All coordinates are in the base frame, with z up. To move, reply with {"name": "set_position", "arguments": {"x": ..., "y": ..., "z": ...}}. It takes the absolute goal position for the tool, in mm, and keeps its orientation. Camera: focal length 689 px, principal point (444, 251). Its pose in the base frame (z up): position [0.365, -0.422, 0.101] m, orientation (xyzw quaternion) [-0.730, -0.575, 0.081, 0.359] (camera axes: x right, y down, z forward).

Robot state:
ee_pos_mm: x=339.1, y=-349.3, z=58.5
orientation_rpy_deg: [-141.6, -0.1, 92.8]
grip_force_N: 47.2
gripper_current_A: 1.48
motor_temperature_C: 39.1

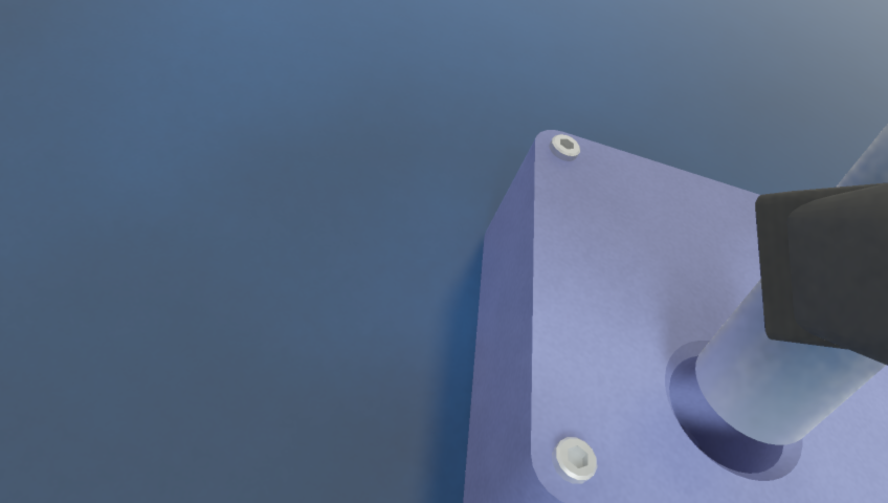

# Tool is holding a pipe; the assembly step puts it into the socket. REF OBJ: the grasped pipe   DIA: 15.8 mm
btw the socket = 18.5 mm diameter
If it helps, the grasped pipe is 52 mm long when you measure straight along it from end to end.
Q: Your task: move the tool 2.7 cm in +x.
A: {"name": "set_position", "arguments": {"x": 366.1, "y": -349.3, "z": 58.5}}
